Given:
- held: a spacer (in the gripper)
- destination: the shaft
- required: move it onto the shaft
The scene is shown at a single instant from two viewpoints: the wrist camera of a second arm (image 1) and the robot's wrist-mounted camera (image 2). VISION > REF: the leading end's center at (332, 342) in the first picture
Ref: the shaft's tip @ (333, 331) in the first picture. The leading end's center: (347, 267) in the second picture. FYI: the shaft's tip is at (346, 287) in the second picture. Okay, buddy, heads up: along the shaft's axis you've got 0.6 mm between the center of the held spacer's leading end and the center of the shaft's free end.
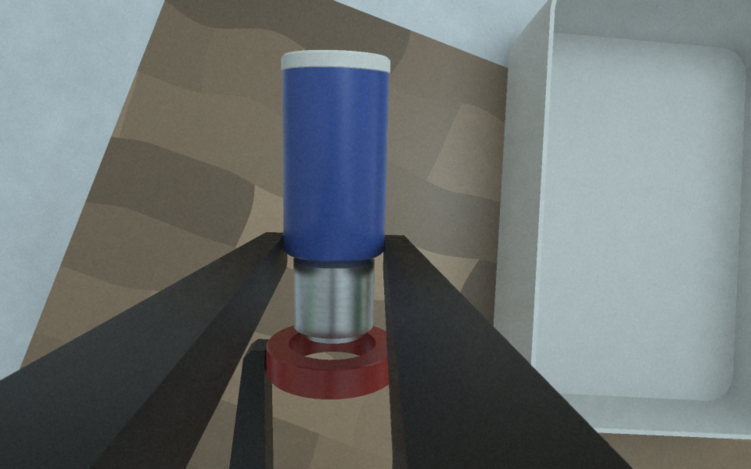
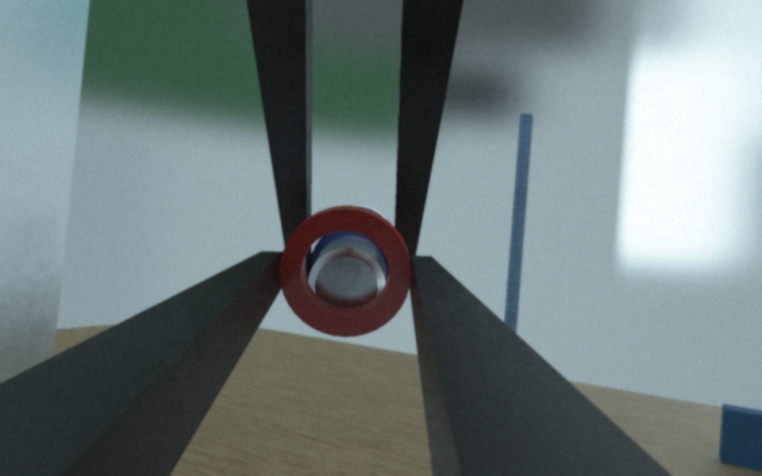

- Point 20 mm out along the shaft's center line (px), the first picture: (332, 402)
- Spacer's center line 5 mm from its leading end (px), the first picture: (332, 360)
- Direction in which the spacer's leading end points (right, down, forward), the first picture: [0.02, -0.98, -0.19]
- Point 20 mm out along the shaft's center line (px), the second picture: (340, 311)
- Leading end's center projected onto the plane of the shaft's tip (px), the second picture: (347, 267)
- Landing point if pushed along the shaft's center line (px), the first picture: (332, 339)
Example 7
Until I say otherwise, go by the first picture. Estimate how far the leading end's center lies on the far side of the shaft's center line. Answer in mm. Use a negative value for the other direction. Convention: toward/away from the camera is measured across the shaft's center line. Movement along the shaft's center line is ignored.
-6
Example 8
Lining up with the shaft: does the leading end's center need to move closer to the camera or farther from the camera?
Farther
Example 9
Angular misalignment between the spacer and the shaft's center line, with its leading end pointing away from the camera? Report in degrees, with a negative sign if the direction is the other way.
0
